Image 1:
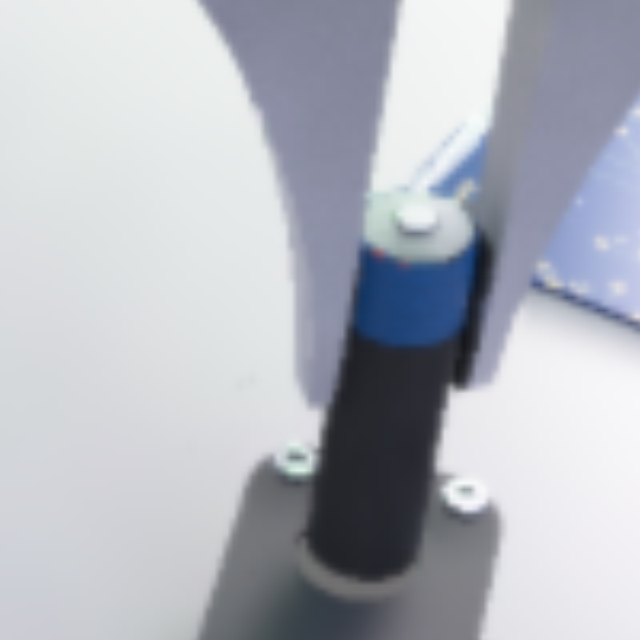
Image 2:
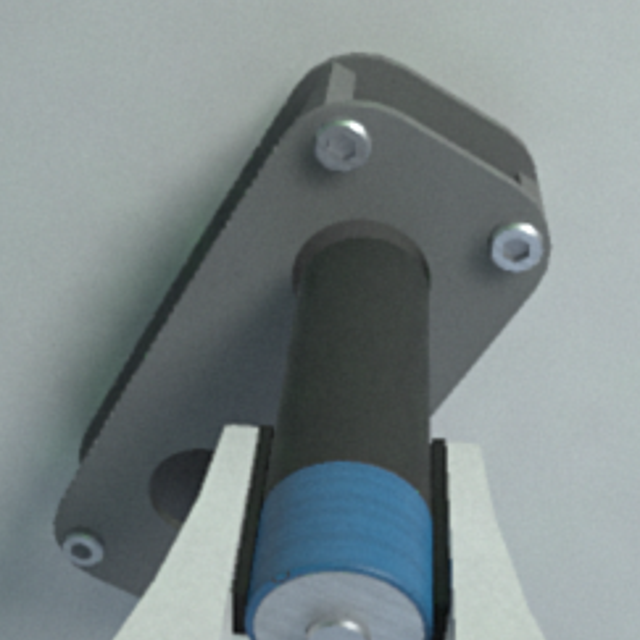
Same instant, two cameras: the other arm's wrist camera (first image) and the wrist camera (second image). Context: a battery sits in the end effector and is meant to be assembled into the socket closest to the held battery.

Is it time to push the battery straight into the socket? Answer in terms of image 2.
Yes. It's lined up and straight, so guide it straight in.
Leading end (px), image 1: (362, 543)
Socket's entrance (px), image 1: (356, 555)
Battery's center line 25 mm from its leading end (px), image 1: (387, 392)
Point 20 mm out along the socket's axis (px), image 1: (376, 436)
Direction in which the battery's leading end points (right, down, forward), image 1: [-0.01, 0.74, 0.67]
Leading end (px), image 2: (364, 292)
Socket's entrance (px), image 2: (360, 281)
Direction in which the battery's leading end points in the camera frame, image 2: [-0.01, -0.57, 0.82]
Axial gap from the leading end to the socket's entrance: 2.1 mm
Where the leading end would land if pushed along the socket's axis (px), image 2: (364, 282)
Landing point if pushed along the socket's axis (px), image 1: (360, 555)
